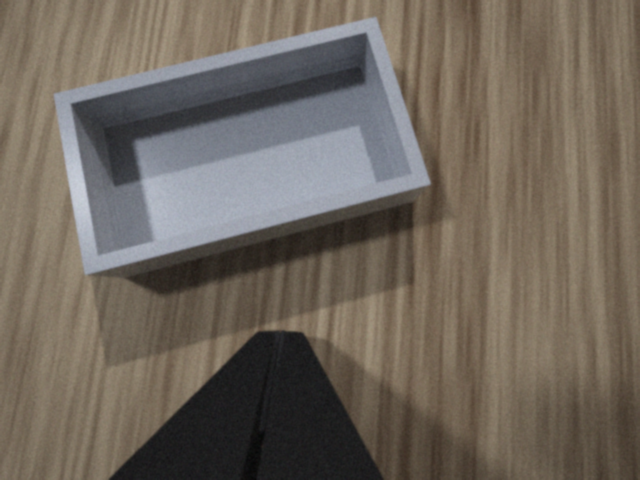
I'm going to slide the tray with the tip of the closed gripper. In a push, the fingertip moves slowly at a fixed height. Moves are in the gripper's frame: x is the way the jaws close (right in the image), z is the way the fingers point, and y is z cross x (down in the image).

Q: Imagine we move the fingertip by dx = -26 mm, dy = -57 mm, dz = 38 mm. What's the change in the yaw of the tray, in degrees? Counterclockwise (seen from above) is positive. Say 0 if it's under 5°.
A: -34
